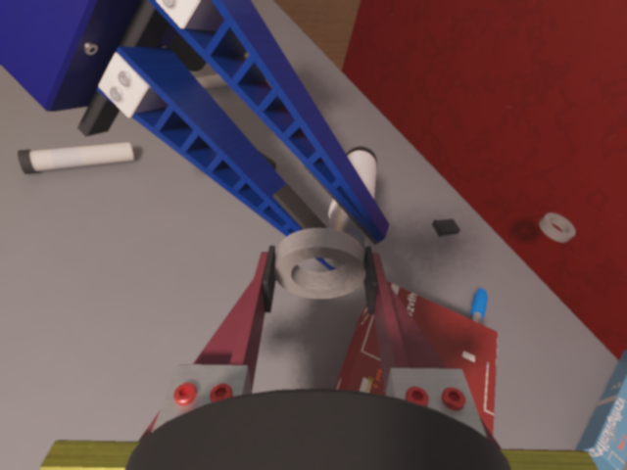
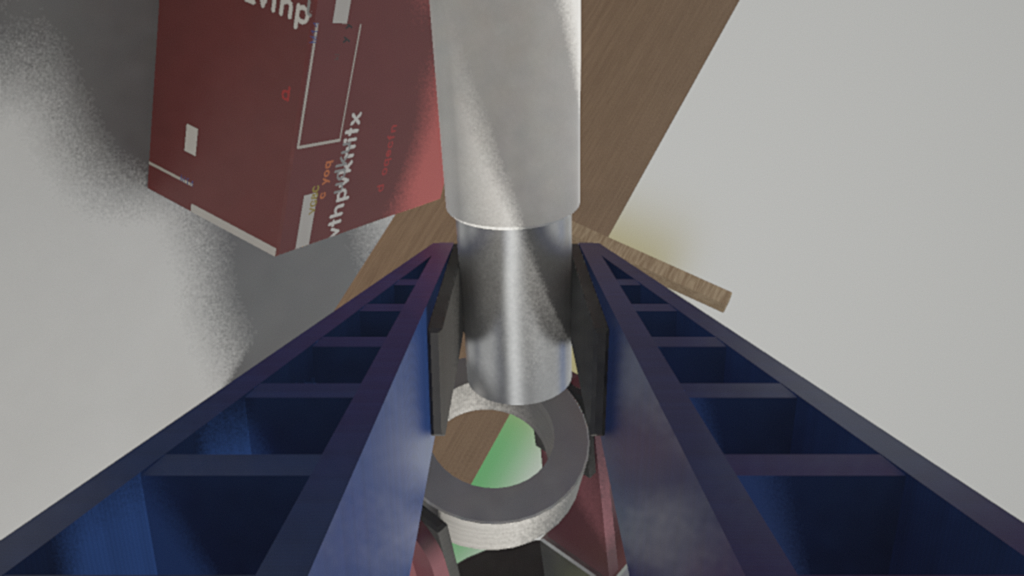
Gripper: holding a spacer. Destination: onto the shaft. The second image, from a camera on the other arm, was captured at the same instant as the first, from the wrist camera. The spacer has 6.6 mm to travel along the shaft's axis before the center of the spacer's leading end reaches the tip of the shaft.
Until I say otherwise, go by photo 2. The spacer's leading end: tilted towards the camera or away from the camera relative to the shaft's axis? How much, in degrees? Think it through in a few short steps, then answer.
Leading end at [491, 430]
10 mm back along its center line: [487, 462]
If it were straight, that would be at [494, 477]
The difference has a component of 12.3 px away from the camera
At about 3.75 px/mm, that's 12.3 / 3.75 = 3.3 mm
Its tail end leans asin(3.3 / 10) = 19° that way, so its leading end points towards the camera
=> towards, 19°

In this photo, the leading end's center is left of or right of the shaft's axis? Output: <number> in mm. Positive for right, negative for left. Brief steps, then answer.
Leading end at [491, 430], shaft at [519, 374]
Gap along the axis ≈ 6.6 mm
Pushed straight on, it lands at [489, 398]
Its miss has a component of 31.1 px left
Scale that way ≈ 5.93 px/mm
Offset = 31.1 / 5.93 = 5.2 mm
=> -5.2

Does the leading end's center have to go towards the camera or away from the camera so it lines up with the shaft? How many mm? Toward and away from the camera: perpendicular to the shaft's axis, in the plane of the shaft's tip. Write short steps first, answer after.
Photo 2: leading end at [491, 430], shaft at [519, 374]
Photo 1: leading end at [319, 256], shaft at [343, 251]
Let g be the gap along the axis, d the offset away from photo 2's camera, and s the offset to the right in photo 2
s ≈ -5.2 mm
In photo 2 it looks 9.2 mm out along the axis: 0.84 g - 0.54 d - 0.01 s = 9.2
In photo 1 it looks 3.5 mm out along the axis: 0.56 g + 0.53 d - 0.64 s = 3.5
Solving: g = 6.6 mm, d = -6.7 mm
=> away, 6.7 mm
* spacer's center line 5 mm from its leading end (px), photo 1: [319, 266]
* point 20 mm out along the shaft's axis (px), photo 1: [337, 282]
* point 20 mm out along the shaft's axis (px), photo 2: [523, 466]
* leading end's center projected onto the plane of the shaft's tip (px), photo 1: [322, 247]
